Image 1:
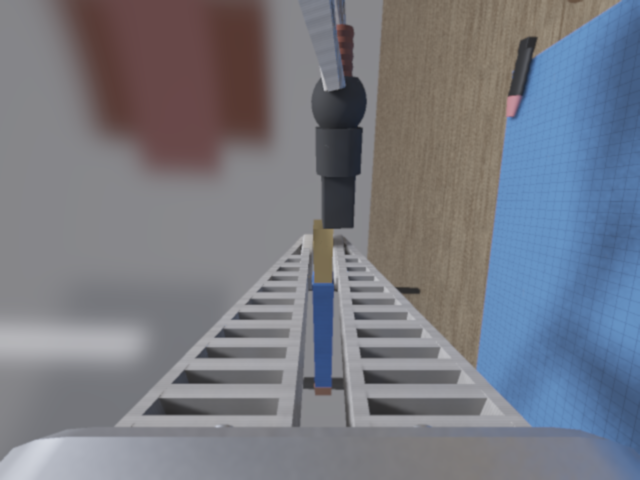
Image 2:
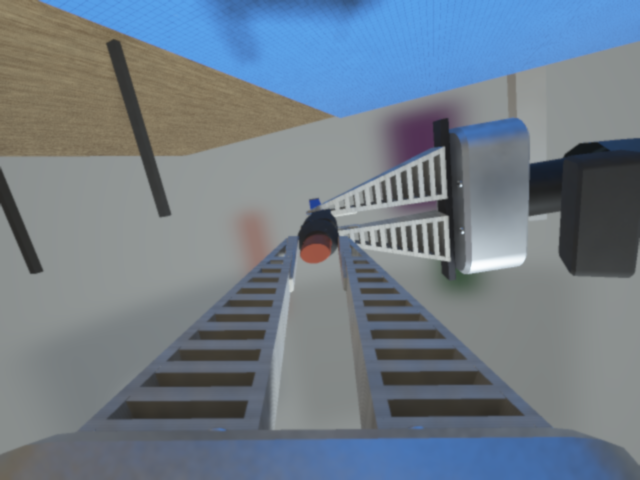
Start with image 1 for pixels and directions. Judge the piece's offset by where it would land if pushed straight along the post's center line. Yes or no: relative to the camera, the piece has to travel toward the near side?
No
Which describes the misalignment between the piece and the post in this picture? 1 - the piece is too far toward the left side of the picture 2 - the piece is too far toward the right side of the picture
2
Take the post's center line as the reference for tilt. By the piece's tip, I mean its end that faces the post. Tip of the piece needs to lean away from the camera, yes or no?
Yes
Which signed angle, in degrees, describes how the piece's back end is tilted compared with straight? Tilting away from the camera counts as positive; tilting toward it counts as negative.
+7°
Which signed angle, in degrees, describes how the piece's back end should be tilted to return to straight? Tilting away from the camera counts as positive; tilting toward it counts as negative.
-7°
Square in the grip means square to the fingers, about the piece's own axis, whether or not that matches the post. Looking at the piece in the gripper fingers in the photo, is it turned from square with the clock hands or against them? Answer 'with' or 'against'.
against
